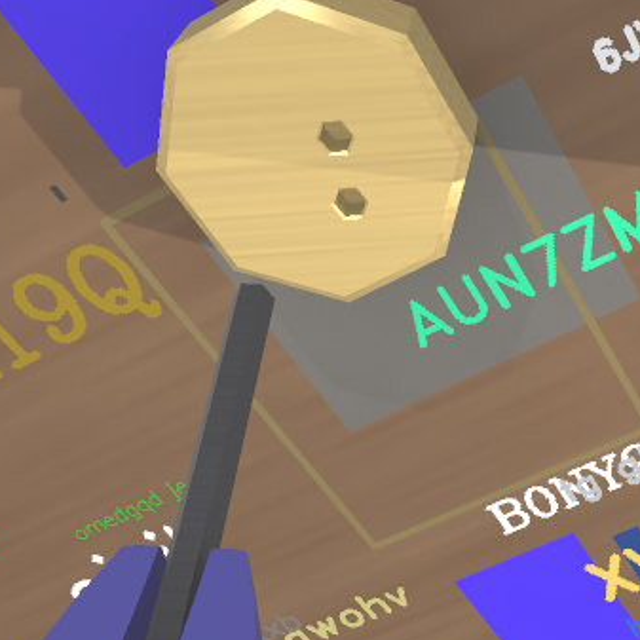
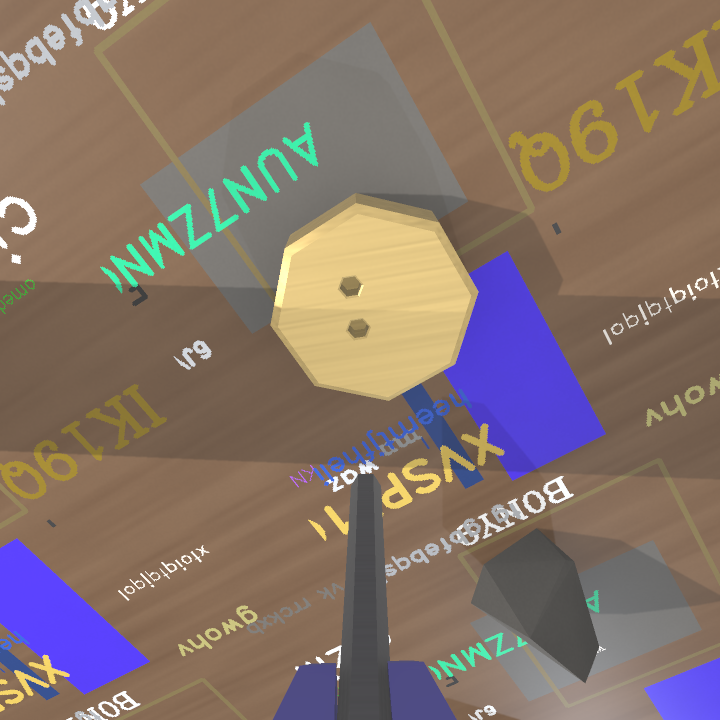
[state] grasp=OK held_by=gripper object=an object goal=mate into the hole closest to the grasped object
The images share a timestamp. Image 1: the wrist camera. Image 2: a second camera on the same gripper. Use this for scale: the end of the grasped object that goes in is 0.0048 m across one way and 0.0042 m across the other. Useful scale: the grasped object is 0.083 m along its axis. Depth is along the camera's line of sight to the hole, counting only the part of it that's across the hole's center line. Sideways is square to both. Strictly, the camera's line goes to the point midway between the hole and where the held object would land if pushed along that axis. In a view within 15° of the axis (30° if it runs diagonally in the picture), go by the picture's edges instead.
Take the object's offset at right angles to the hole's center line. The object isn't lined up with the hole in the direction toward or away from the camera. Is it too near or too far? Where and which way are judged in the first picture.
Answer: Too near

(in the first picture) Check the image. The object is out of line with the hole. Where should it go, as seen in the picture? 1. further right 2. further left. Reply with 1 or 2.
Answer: 1

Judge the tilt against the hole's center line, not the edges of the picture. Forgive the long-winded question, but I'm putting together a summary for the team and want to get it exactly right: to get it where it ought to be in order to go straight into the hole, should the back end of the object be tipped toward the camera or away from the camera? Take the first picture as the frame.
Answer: Toward

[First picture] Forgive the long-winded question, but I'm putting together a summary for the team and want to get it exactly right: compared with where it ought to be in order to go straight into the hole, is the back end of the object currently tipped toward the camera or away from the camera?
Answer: Away

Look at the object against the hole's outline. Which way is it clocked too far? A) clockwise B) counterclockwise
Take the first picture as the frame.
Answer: A

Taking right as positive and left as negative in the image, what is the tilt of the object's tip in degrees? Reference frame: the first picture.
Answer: -5°
